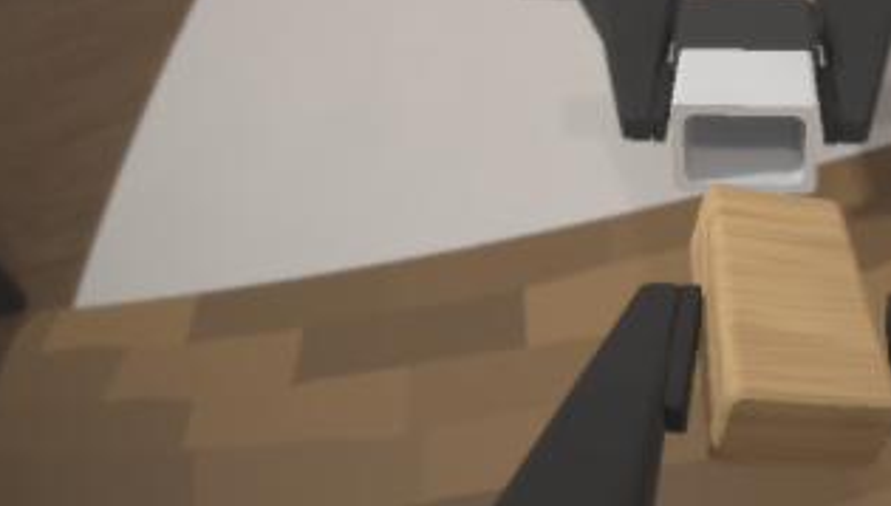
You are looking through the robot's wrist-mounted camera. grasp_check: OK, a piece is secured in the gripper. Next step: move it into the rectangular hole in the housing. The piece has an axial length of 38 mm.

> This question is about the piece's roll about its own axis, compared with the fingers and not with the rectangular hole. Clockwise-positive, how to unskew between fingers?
-13.8°
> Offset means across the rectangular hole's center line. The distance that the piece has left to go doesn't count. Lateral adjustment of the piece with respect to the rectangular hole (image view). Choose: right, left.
Left
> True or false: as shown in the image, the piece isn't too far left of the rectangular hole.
True
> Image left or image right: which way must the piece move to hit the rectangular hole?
Image left
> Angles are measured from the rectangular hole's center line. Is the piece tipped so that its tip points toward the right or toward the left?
Its tip points toward the left.
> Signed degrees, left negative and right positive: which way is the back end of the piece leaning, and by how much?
+5.3°
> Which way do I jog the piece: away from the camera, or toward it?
away
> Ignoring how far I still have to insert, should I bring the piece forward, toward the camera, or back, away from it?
I should bring it back.
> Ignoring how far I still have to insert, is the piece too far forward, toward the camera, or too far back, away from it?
It's too far forward.
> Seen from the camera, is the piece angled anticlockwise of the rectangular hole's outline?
No
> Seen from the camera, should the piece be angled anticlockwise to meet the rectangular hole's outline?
Yes
